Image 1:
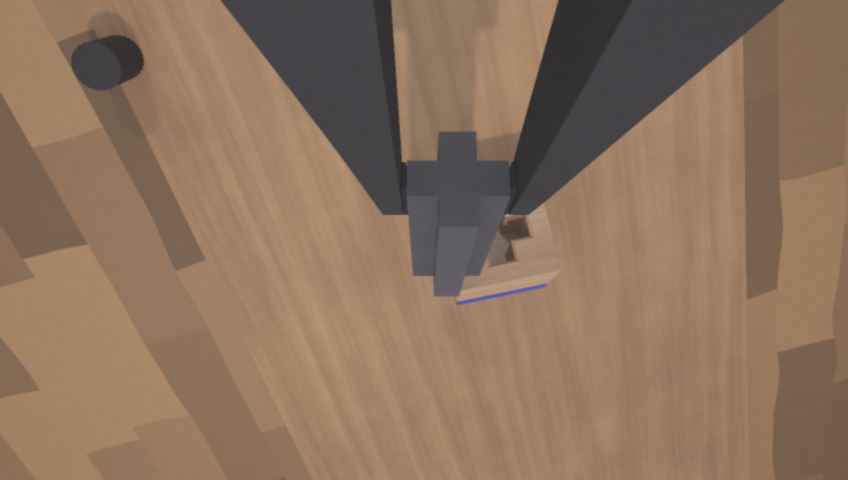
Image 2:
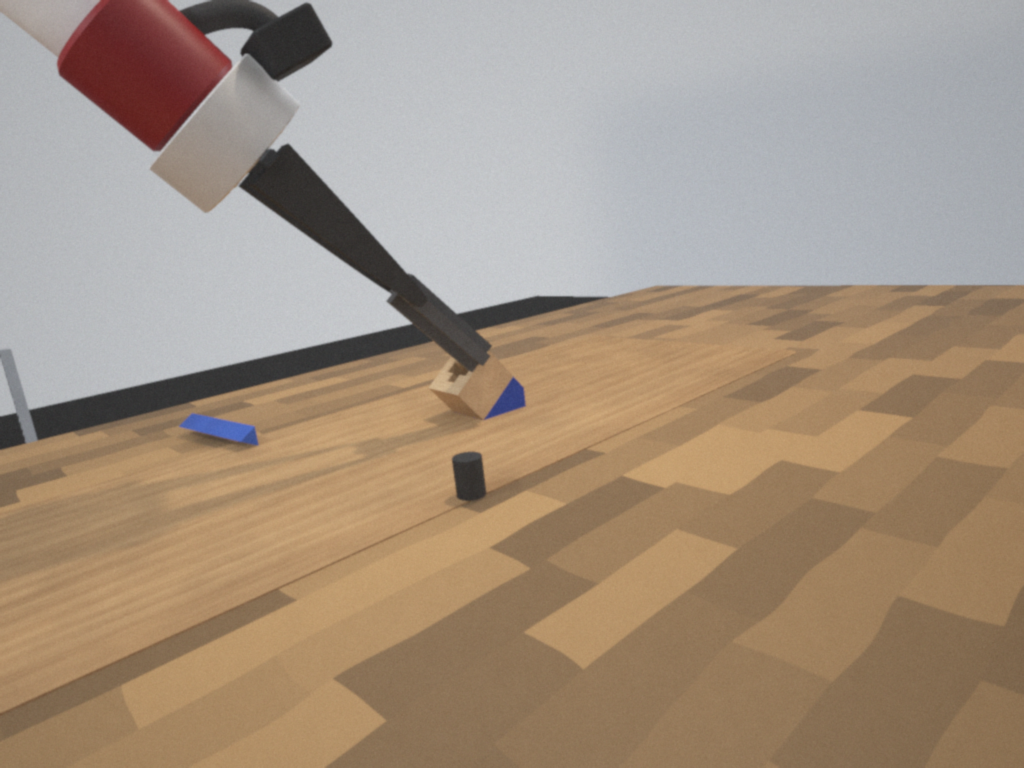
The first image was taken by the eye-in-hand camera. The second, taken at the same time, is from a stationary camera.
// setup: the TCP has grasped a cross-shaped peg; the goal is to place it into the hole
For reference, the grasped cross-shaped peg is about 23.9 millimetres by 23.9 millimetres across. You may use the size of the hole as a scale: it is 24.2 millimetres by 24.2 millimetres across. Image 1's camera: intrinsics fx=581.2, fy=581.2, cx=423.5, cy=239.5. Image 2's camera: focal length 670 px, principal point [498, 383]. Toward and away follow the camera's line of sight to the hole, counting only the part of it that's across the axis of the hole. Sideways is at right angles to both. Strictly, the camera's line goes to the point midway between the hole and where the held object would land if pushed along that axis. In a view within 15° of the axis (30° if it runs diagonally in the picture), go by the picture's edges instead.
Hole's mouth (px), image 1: [495, 230]
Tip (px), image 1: [446, 263]
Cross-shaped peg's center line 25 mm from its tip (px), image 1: [448, 244]
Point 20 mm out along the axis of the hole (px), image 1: [499, 216]
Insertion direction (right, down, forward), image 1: [0.06, 0.22, 0.97]
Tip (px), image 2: [479, 357]
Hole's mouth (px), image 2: [459, 368]
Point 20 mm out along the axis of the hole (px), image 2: [442, 351]
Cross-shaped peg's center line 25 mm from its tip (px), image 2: [455, 336]
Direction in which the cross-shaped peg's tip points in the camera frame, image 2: [0.65, 0.56, 0.51]
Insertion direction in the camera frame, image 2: [0.58, 0.60, 0.55]
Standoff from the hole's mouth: 4.2 mm
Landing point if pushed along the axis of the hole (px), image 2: [482, 361]
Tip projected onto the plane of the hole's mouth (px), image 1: [446, 265]
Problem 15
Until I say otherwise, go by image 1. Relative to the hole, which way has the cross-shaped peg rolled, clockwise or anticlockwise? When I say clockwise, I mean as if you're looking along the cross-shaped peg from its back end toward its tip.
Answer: Clockwise
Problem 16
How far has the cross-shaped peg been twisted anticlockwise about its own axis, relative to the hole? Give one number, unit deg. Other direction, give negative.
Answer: -11.1
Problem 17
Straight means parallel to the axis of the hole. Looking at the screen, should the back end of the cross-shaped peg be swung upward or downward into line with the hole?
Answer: downward
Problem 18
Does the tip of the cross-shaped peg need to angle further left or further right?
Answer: Further right
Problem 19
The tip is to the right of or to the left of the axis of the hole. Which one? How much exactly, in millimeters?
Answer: Left, 18.6 mm
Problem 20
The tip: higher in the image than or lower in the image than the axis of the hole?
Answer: Lower
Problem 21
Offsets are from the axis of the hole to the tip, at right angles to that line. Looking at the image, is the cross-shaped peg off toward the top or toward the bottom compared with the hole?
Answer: It's off toward the bottom of the image.
